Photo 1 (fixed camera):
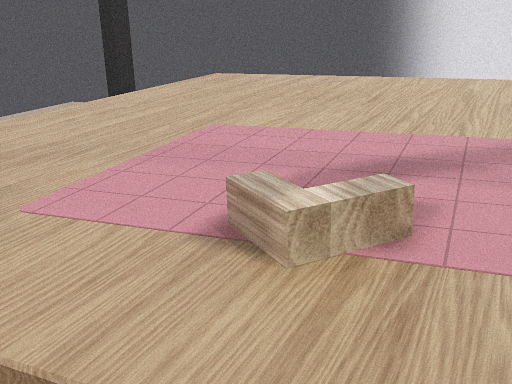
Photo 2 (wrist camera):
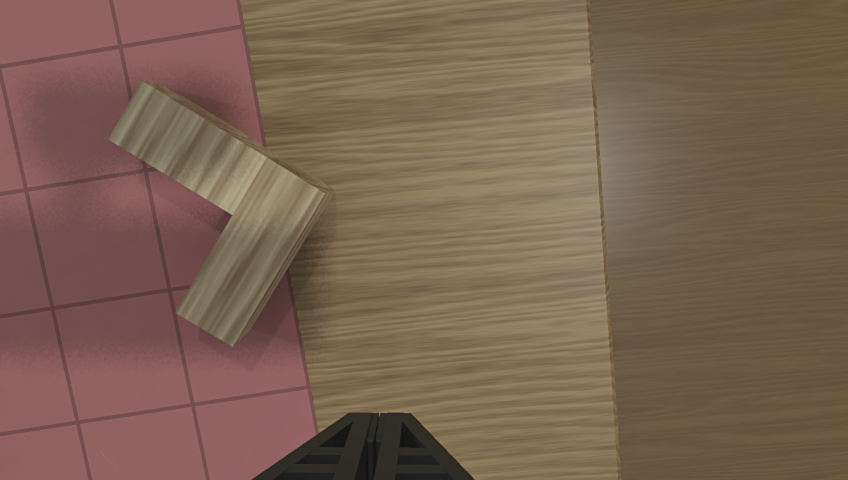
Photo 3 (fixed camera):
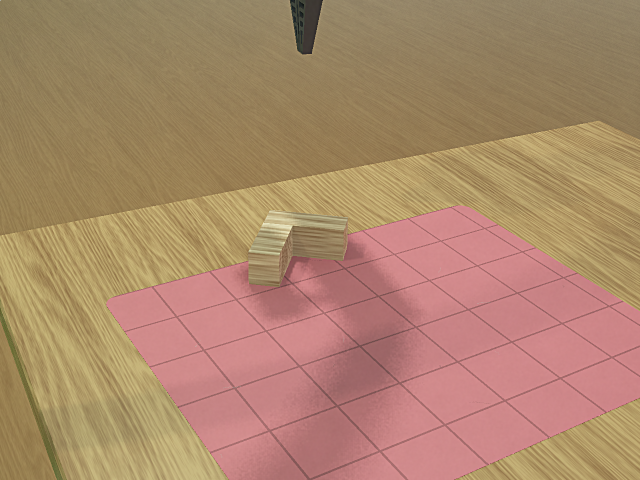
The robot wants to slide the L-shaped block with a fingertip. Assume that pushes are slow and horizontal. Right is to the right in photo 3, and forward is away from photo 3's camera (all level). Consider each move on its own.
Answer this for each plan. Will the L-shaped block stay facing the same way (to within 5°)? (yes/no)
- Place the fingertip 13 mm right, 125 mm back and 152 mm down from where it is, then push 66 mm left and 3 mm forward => no
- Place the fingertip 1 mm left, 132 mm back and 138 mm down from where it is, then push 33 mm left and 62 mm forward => no
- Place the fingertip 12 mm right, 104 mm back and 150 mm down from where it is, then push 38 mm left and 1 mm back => no
